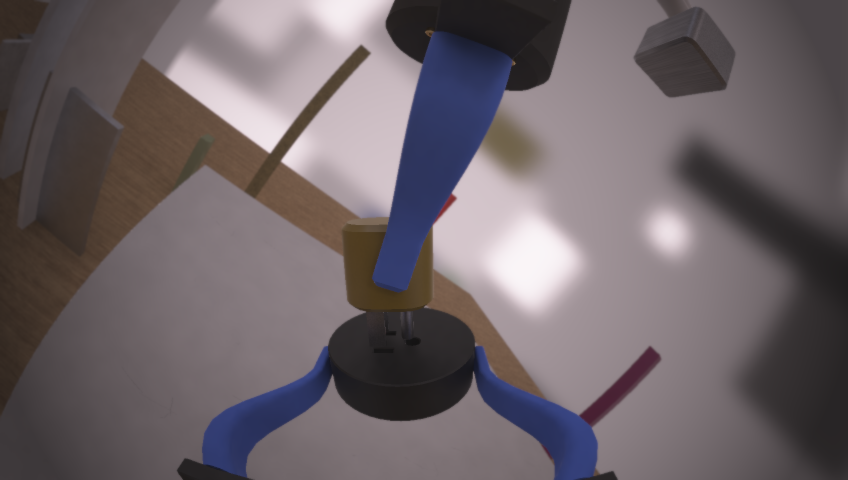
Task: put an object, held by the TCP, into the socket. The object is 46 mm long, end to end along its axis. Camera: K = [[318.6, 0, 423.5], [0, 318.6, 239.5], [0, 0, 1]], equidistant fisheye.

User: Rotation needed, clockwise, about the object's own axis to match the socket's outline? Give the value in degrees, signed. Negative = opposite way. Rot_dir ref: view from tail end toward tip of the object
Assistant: 0
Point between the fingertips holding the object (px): (391, 273)
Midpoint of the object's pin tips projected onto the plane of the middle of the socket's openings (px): (393, 342)

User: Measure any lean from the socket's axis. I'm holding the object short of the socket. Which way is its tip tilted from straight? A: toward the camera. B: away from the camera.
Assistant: A

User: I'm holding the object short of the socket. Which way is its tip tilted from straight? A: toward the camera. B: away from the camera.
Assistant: A
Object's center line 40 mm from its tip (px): (387, 238)
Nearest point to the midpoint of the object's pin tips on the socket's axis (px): (397, 336)
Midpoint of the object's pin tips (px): (392, 338)
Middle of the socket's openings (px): (397, 341)
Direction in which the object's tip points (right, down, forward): [0.02, 0.98, 0.20]
